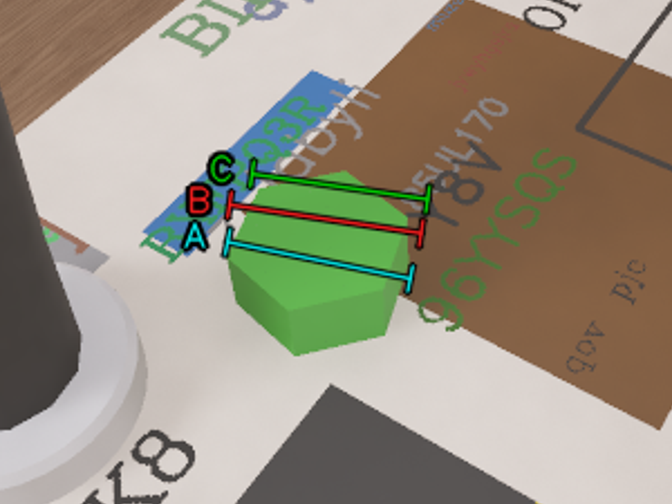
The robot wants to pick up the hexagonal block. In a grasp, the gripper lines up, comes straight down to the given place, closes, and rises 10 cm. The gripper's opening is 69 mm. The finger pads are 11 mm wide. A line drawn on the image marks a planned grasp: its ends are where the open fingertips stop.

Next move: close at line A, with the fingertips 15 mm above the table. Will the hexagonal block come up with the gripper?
Yes.
